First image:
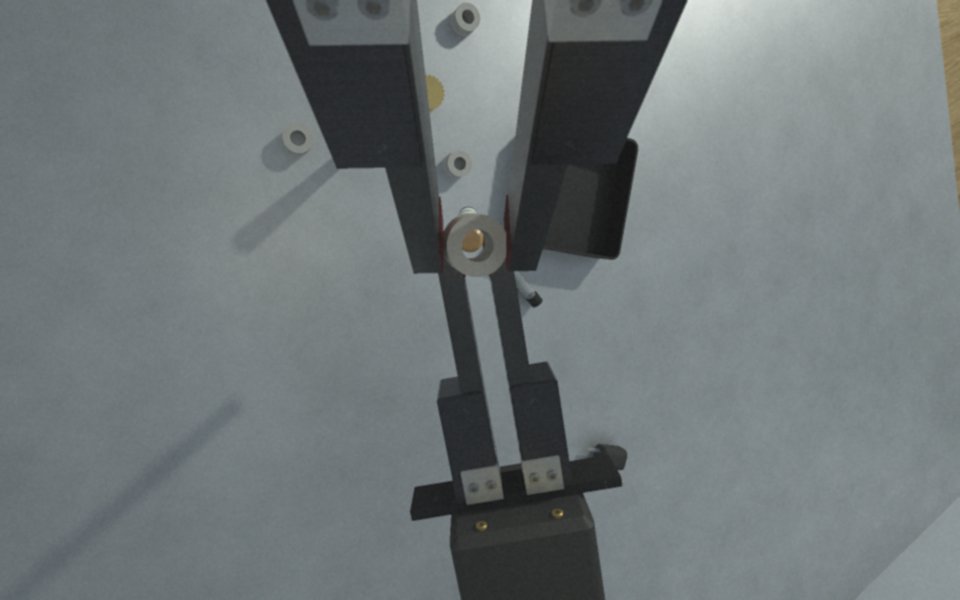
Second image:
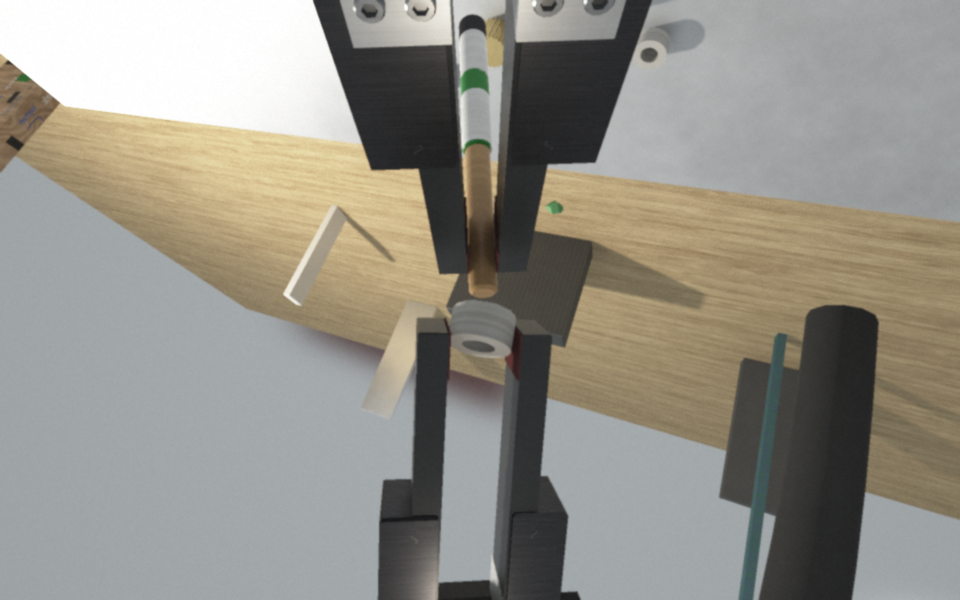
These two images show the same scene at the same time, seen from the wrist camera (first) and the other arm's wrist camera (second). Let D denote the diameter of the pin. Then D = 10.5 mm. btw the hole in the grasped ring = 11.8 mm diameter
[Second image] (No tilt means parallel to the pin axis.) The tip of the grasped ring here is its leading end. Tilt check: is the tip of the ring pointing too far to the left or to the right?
right
